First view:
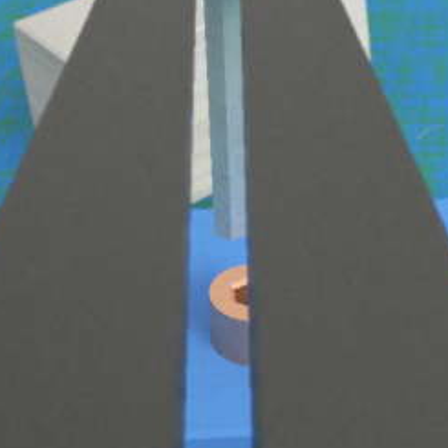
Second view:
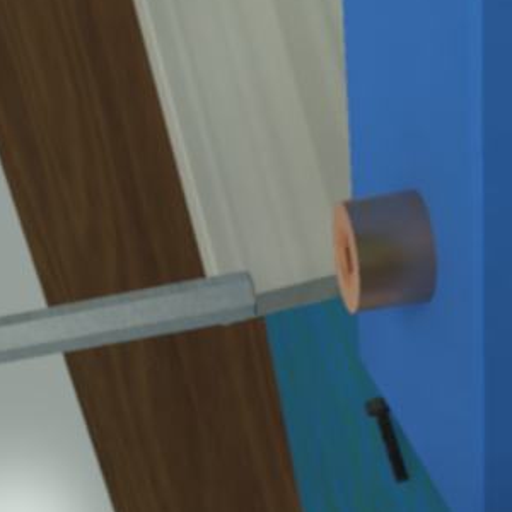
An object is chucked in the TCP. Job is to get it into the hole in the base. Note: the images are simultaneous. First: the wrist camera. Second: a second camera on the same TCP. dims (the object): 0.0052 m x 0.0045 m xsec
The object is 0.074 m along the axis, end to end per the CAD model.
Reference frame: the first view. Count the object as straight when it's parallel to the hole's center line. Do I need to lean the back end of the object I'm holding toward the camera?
No.
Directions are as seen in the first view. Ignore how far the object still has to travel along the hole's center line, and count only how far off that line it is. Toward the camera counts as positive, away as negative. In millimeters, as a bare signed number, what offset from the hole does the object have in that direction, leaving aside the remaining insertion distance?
-0.6
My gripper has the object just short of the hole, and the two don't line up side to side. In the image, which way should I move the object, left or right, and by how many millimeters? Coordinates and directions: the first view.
Right, 2.9 mm
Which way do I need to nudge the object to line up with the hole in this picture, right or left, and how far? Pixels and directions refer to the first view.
Right, 2.9 mm
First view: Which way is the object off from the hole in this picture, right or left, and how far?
Left, 2.9 mm
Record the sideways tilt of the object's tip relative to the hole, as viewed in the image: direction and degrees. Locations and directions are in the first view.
Right, 2°
